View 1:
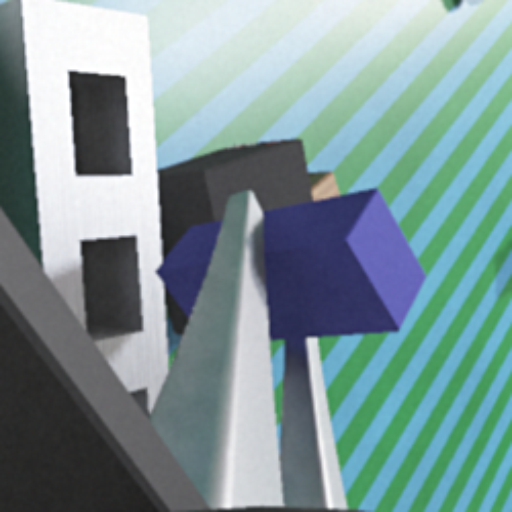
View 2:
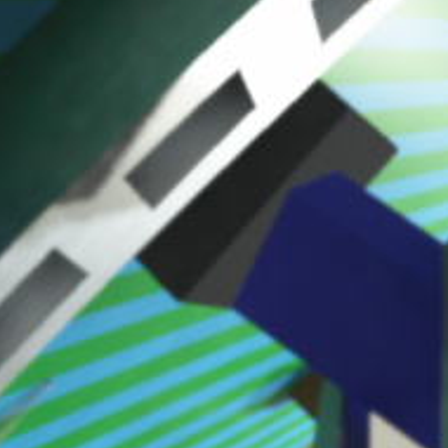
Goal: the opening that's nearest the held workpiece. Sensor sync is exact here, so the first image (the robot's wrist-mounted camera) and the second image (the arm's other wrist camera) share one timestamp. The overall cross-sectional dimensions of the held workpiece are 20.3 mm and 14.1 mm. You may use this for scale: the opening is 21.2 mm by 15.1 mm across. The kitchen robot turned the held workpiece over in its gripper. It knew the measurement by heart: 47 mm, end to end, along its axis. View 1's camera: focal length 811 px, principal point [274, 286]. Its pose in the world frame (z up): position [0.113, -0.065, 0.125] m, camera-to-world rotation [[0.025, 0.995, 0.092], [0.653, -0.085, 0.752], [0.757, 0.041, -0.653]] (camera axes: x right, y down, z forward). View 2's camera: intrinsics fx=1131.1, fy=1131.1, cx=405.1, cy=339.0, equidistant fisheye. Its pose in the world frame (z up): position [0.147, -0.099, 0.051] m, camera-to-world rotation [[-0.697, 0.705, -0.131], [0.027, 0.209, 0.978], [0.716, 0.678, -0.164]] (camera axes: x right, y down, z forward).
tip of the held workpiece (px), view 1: [199, 286]
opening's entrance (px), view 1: [112, 287]
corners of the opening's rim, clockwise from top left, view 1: [79, 239], [137, 234], [143, 331], [86, 343]
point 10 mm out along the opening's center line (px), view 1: [143, 289]
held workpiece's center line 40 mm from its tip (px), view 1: [355, 264]
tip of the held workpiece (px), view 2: [283, 237]
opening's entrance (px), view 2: [193, 140]
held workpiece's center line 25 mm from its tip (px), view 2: [428, 340]
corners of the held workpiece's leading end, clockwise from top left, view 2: [289, 187], [336, 169], [278, 281], [229, 308]
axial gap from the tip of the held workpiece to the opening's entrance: 16 mm
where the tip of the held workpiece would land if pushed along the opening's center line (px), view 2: [208, 166]
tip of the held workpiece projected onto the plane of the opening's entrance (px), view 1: [149, 283]

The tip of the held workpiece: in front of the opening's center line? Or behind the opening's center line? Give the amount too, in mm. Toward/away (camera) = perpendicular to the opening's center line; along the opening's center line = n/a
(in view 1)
behind, 10 mm

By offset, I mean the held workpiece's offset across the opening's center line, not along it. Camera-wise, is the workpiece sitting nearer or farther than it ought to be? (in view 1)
farther

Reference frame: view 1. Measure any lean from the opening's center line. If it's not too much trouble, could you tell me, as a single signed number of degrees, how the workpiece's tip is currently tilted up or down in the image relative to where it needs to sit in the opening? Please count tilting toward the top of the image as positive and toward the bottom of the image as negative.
-8°

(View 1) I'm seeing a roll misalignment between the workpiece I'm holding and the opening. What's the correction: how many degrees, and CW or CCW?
35° CW

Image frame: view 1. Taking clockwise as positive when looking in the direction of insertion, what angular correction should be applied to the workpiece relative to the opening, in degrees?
35°

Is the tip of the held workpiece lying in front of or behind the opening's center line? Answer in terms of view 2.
behind

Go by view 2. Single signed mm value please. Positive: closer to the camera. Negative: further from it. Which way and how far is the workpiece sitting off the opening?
-10

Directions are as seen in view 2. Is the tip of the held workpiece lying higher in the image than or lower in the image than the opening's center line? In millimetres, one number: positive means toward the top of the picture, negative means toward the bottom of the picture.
-1

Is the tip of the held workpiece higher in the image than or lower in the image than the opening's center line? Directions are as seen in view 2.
lower
